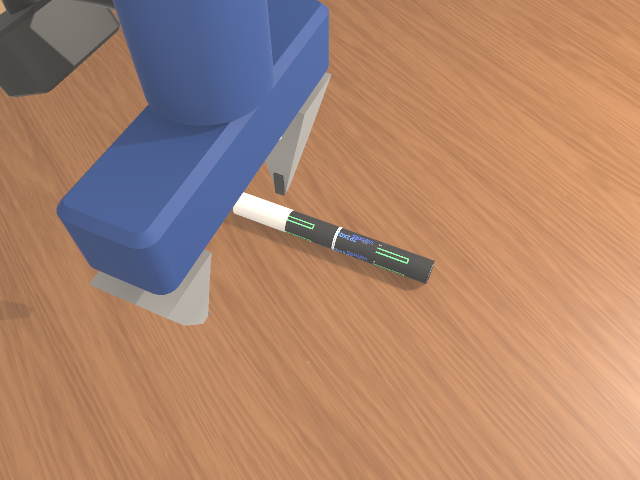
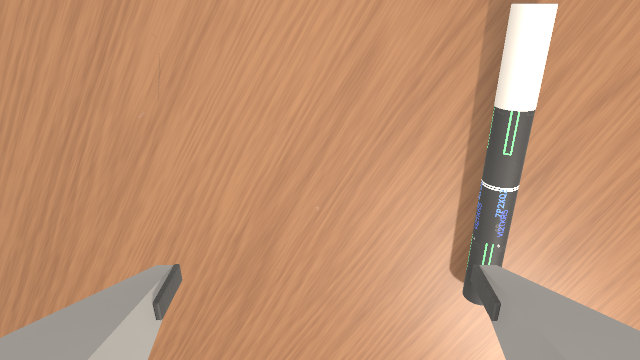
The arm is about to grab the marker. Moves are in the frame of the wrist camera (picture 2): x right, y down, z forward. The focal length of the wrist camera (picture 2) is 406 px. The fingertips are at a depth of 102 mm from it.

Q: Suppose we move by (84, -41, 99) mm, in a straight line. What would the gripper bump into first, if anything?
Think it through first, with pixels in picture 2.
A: Path of the gripper's tip: (325, 271) to (492, 143)
Height above the table: 95 mm to -13 mm
After 120 mm, a finger hits the table at (562, 147).
Answer: The table

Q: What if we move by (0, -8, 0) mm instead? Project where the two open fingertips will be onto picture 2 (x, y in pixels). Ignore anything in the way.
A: (181, 242) and (471, 241)

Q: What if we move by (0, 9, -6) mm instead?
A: (172, 315) and (480, 316)

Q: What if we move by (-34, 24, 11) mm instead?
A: (75, 348) and (335, 349)

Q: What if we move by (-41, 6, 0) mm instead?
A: (18, 297) and (307, 297)

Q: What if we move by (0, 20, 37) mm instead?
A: (218, 306) and (430, 307)

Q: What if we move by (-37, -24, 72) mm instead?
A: (151, 178) and (321, 177)
